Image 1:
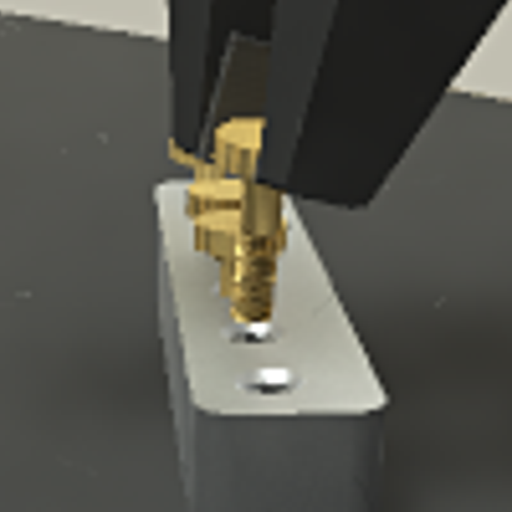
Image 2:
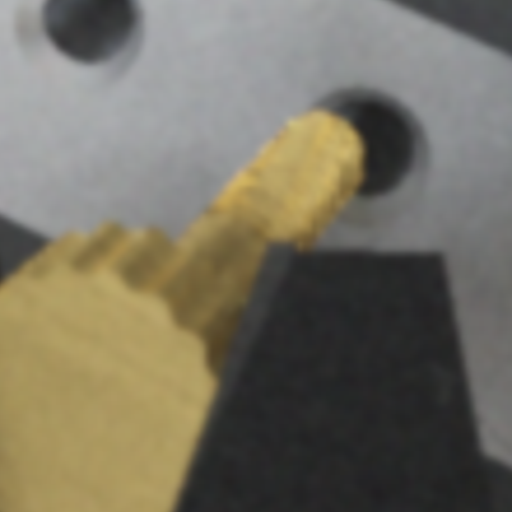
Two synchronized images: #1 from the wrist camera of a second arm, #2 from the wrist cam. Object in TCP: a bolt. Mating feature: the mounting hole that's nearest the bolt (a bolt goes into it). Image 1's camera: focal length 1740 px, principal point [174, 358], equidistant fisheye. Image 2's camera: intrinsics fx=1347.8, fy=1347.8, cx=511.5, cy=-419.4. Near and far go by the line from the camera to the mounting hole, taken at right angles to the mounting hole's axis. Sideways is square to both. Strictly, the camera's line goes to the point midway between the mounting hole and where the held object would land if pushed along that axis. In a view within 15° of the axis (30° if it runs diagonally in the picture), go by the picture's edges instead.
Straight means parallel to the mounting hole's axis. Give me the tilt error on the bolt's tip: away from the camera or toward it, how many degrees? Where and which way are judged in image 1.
Away from the camera, 6°
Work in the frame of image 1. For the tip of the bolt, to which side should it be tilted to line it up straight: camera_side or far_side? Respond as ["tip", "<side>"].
["tip", "camera_side"]
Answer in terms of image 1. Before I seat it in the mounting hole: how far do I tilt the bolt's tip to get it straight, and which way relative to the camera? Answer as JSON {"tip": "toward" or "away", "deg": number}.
{"tip": "toward", "deg": 6}
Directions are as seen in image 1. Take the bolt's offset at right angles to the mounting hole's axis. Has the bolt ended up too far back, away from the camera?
No
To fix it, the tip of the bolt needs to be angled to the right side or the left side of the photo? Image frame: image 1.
It needs to be angled to the right side.
